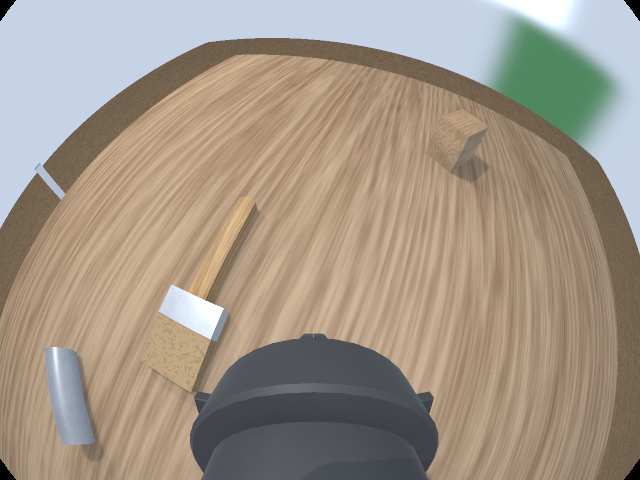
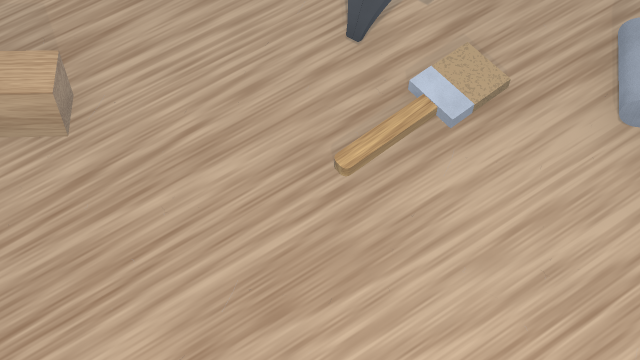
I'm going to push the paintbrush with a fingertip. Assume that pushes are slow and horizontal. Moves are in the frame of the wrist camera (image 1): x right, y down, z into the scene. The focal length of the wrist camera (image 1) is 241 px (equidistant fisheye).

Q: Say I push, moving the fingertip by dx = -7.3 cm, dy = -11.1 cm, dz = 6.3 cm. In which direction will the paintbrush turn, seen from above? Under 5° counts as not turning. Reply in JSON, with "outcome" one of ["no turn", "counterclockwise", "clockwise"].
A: {"outcome": "counterclockwise"}
